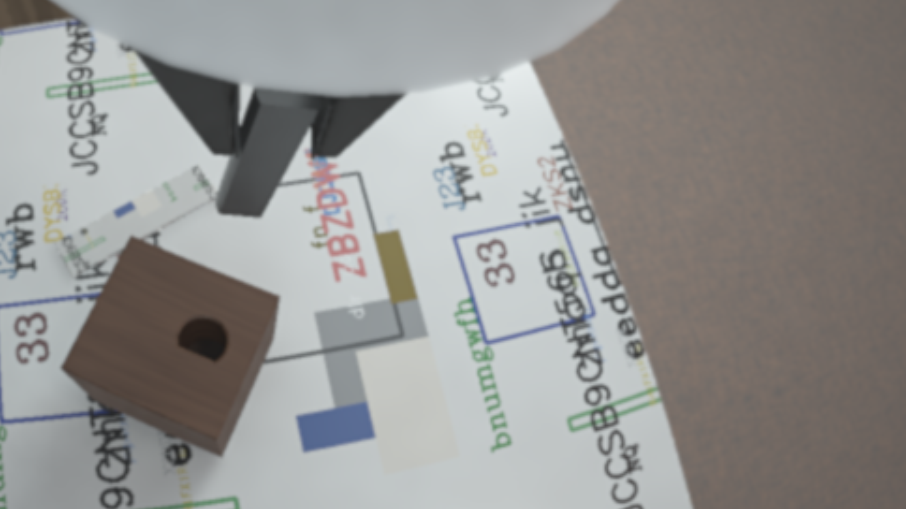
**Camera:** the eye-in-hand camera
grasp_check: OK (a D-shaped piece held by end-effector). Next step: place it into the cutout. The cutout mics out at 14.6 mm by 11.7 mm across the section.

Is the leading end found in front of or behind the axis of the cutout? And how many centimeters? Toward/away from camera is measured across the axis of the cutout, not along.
2.76 cm behind
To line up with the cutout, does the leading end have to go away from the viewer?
No
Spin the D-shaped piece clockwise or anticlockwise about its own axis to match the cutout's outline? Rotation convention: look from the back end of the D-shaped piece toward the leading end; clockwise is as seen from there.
Clockwise
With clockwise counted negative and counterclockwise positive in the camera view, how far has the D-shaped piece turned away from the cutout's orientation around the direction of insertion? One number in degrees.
+22°
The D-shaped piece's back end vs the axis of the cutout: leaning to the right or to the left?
Right
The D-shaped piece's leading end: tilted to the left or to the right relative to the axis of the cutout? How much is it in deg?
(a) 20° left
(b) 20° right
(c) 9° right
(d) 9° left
d
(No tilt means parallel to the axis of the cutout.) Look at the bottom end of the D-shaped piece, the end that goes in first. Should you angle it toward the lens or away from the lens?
toward
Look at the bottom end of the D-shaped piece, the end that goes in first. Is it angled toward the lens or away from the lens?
away
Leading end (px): (240, 202)
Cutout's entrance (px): (202, 340)
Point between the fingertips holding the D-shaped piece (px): (275, 131)
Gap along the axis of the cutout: 3.30 cm
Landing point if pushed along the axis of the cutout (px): (240, 250)
